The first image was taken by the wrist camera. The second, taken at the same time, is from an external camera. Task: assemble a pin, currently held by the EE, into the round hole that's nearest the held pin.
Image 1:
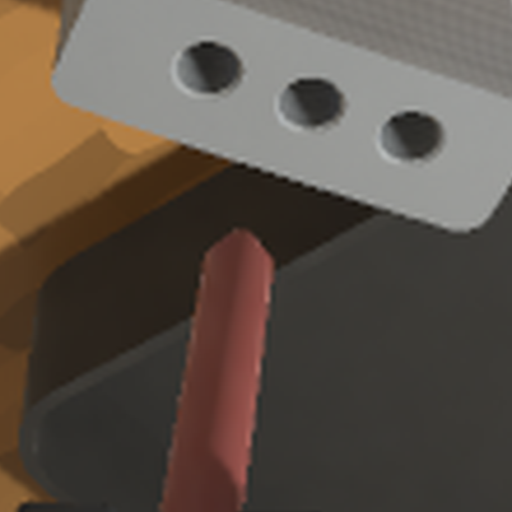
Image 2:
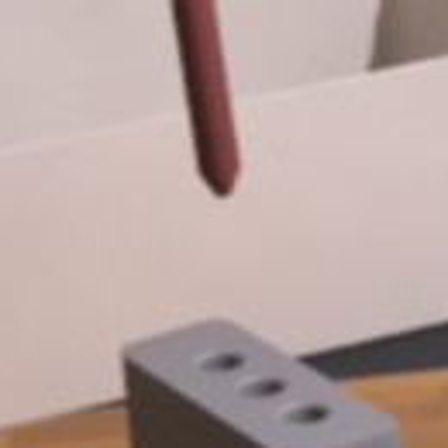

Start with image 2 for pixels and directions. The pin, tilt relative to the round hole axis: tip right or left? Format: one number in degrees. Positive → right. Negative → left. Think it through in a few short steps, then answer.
Tip at (223, 195)
20 mm back along its center line: (203, 72)
If it were straight, that would be at (213, 74)
The difference has a component of 9.0 px left
At about 6.48 px/mm, that's 9.0 / 6.48 = 1.4 mm
Its back end leans asin(1.4 / 20) = 4° that way, so its tip points right
So: 4

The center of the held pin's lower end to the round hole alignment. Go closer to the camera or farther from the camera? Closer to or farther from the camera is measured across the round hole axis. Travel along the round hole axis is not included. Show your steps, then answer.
Image 2: tip at (223, 195), round hole at (219, 361)
Image 1: tip at (242, 239), round hole at (207, 71)
Let g be the gap along the axis, d the offset away from image 2's camera, and s the offset to the right in image 2
s ≈ 2.9 mm
In image 2 it looks 25.5 mm out along the axis: 0.92 g + 0.4 d = 25.5
In image 1 it looks 16.9 mm out along the axis: 0.58 g - 0.62 d - 0.53 s = 16.9
Solving: g = 28.9 mm, d = -2.7 mm
So: Farther

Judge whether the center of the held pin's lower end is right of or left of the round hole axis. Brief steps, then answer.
Tip at (223, 195), round hole at (219, 361)
Gap along the axis ≈ 29.0 mm
Pushed straight in, it lands at (238, 366)
Its miss has a component of 18.6 px right
Scale that way ≈ 6.29 px/mm
Offset = 18.6 / 6.29 = 3.0 mm
So: Right

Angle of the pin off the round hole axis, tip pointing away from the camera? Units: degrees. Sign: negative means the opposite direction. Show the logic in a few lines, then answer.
If it were straight, the pin would be seen about 69° from end-on
It's seen about 73° from end-on
Its back end leans 73 - 69 = 4° farther from the camera, so its tip points closer to the camera
So: -4
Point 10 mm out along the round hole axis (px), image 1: (205, 124)
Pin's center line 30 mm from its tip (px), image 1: (209, 453)
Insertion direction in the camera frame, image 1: [-0.01, -0.45, 0.89]
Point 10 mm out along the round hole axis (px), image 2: (214, 303)
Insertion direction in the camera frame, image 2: [0.08, 0.95, 0.29]
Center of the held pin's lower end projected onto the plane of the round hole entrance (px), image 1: (242, 72)

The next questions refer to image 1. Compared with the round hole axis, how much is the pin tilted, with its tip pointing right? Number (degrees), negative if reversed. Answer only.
5
